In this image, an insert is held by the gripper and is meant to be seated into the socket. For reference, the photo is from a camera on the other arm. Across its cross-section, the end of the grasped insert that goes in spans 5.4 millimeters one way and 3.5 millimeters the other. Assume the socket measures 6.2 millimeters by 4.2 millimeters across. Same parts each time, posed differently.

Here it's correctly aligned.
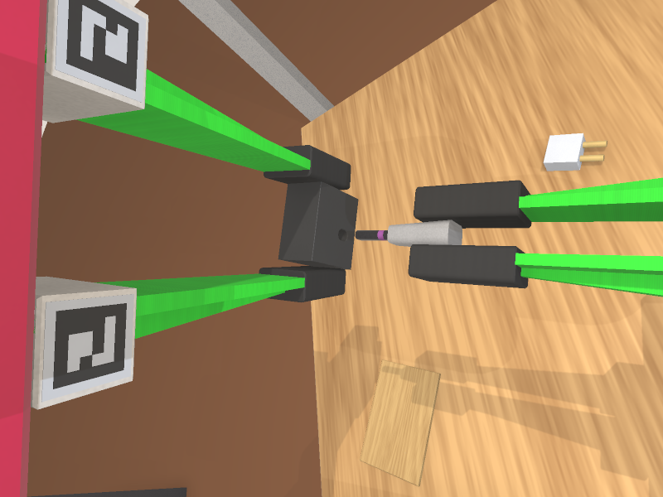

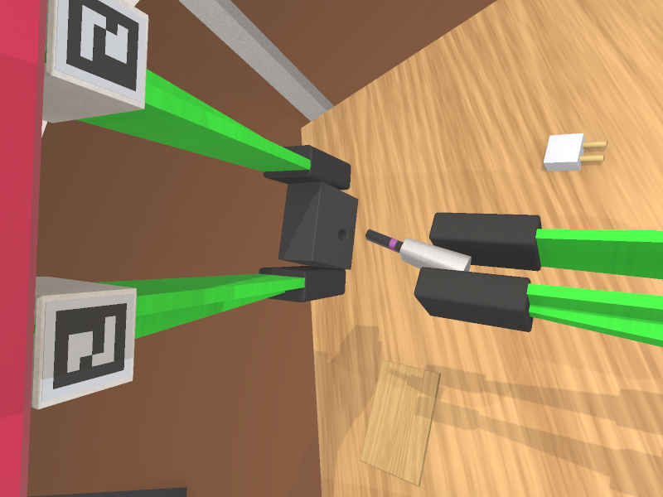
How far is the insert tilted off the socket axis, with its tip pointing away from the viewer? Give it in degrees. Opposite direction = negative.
-9

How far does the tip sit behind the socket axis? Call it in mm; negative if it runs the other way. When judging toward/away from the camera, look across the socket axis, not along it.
-1.1

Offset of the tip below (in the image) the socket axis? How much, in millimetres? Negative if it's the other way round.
-0.3

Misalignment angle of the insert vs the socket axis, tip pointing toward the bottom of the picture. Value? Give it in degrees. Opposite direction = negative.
-20

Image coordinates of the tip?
[368, 234]

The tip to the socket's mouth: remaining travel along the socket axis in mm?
11.9 mm

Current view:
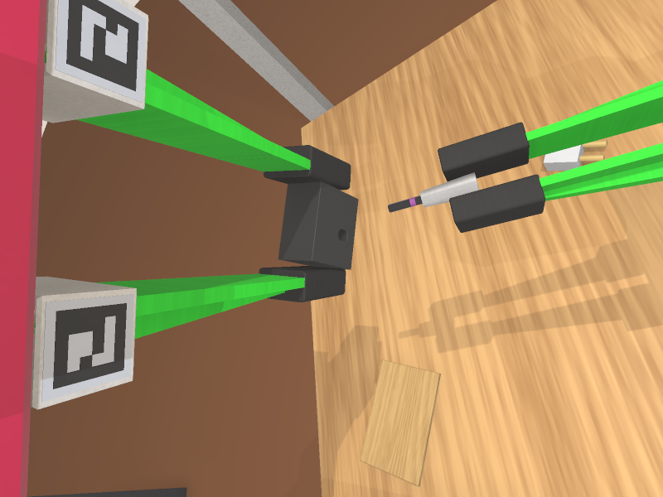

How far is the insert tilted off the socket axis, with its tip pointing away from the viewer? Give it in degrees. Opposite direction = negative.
-15

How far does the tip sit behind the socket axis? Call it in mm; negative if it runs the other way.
28.1

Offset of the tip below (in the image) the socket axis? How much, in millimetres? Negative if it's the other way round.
-10.6

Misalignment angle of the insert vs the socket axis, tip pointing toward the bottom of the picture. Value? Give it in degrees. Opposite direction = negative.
14

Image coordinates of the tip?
[389, 208]

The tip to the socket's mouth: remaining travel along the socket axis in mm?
5.4 mm
